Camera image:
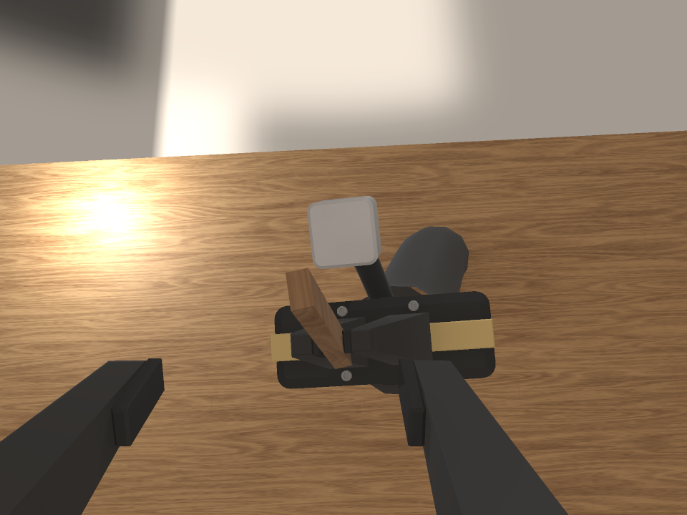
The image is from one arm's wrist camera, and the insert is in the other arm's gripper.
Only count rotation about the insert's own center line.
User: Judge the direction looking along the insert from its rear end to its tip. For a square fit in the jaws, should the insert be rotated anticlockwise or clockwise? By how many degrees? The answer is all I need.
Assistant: Anticlockwise, 9 degrees
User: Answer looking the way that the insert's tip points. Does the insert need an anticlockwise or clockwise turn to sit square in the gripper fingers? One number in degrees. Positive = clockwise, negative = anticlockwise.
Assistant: -9
